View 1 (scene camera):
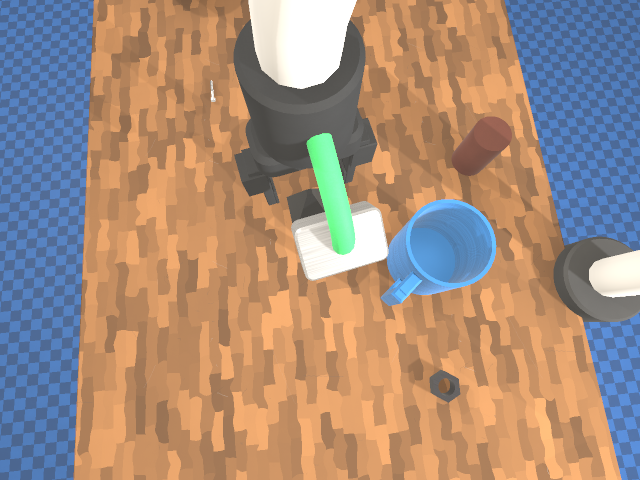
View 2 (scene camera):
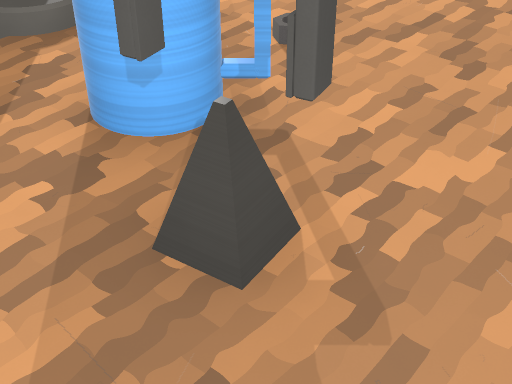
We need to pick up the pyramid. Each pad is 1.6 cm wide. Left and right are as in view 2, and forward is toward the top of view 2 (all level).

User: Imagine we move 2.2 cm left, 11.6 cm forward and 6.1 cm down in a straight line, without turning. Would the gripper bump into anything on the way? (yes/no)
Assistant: yes
